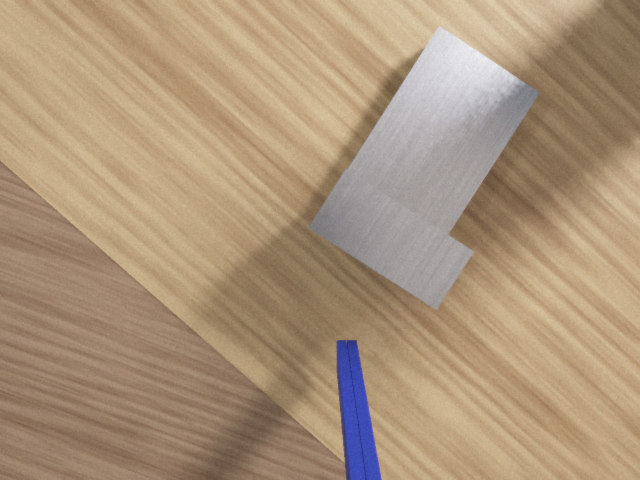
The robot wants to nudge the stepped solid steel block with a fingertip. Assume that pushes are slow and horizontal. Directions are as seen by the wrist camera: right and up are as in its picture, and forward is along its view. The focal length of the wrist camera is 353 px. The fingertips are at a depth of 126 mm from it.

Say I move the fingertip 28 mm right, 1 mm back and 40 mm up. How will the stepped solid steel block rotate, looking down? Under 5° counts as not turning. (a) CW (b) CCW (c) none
b
